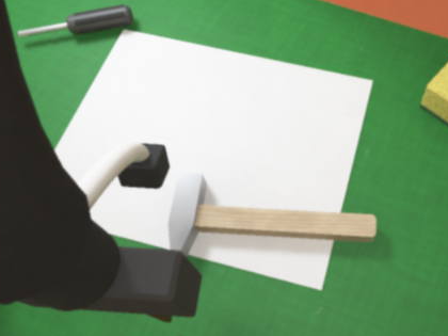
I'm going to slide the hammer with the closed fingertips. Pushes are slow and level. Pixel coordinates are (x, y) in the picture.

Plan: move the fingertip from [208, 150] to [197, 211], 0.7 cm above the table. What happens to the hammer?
It slides along with almost no turn.
